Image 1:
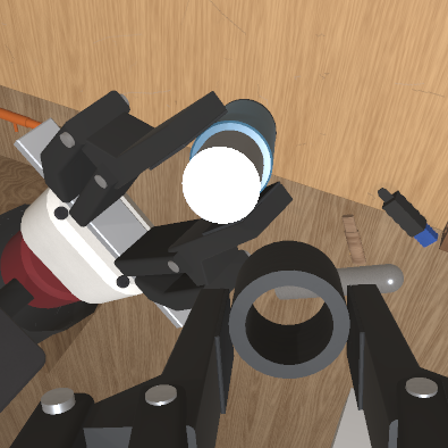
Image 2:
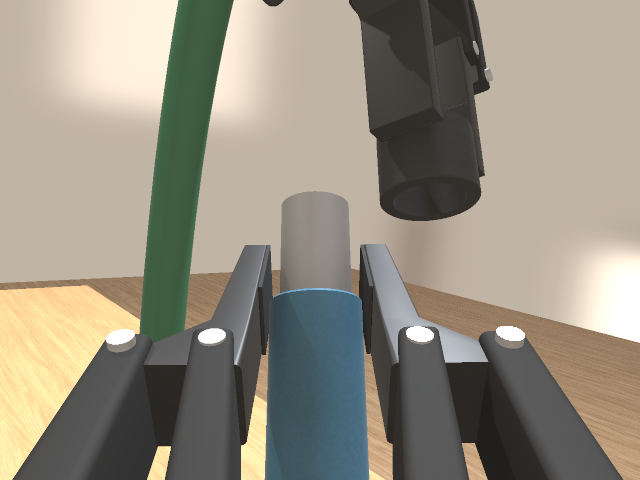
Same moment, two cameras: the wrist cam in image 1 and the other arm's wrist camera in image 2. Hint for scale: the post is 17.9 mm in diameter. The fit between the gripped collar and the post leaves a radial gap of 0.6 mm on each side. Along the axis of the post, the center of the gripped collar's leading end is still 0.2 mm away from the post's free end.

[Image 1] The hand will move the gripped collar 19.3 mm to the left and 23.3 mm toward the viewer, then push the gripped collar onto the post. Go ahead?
Yes. It's already straight, so go ahead.
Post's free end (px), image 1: x=221, y=186
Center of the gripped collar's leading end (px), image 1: x=288, y=290
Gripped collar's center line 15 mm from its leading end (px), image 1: x=289, y=317
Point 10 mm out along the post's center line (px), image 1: x=216, y=197
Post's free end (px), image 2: x=315, y=206
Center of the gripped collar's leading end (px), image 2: x=429, y=200
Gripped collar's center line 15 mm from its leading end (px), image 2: x=424, y=151
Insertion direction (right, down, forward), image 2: [0.01, 0.92, -0.38]
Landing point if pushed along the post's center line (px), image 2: x=429, y=201
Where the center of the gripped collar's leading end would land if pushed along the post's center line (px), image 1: x=288, y=290
